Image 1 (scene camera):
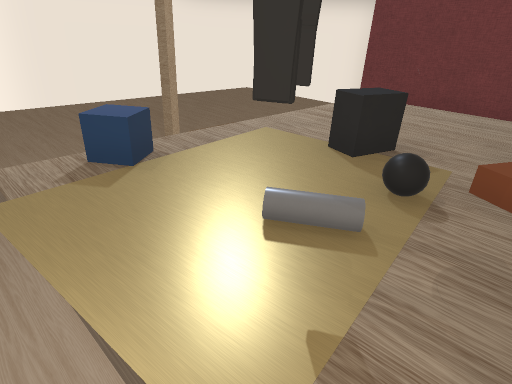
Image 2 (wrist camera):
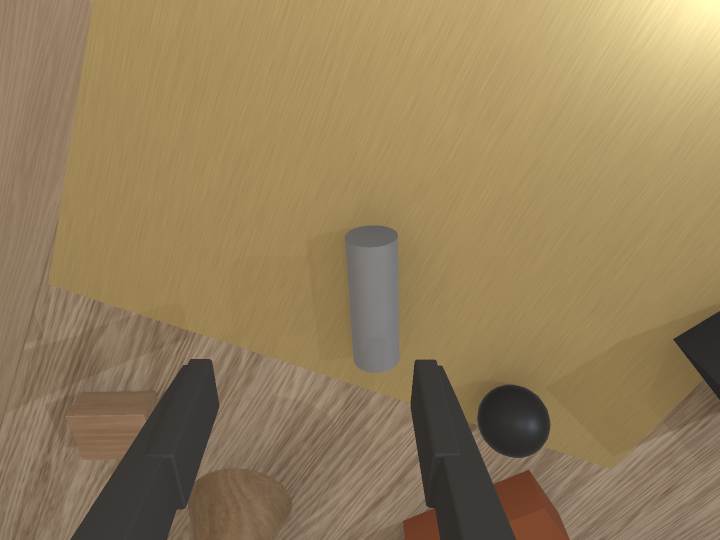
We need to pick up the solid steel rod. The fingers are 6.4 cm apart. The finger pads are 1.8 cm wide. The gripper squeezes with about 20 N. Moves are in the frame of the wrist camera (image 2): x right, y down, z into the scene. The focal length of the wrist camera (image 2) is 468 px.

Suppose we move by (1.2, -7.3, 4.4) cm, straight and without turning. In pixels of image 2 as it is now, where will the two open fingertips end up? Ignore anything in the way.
(276, 185) and (428, 187)

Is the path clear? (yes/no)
yes

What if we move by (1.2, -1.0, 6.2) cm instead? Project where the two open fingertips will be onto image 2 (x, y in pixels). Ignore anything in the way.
(284, 328) and (423, 329)

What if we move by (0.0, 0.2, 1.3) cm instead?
(228, 380) and (408, 381)

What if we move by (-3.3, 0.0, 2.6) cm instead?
(151, 366) and (319, 367)

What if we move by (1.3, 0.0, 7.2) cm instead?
(288, 347) and (421, 347)
